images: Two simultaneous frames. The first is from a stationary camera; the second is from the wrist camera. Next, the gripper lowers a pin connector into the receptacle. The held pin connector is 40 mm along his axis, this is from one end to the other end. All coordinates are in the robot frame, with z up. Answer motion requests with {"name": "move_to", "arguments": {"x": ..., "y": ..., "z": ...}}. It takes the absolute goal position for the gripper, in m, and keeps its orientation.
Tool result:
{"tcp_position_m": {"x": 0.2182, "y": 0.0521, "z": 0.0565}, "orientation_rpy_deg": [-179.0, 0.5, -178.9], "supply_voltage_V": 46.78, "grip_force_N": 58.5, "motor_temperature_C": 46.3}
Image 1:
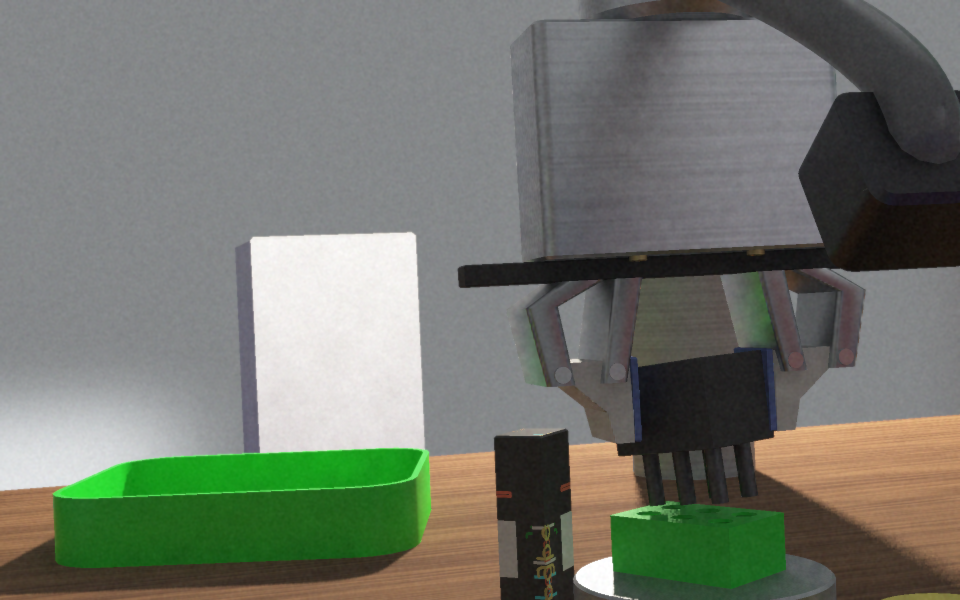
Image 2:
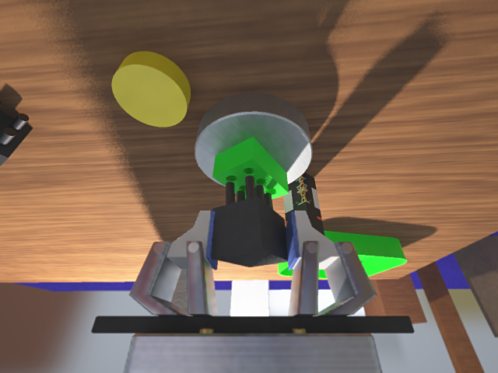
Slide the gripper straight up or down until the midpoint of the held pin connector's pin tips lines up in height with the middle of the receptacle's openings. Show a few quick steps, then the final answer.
Now at {"x": 0.2182, "y": 0.0521, "z": 0.0565}
Move by {"x": 0.0000, "y": 0.0000, "z": -0.0039}
x: 0.2182 + 0.0000 = 0.2182
y: 0.0521 + 0.0000 = 0.0521
z: 0.0565 - 0.0039 = 0.0526
Answer: {"name": "move_to", "arguments": {"x": 0.2182, "y": 0.0521, "z": 0.0526}}
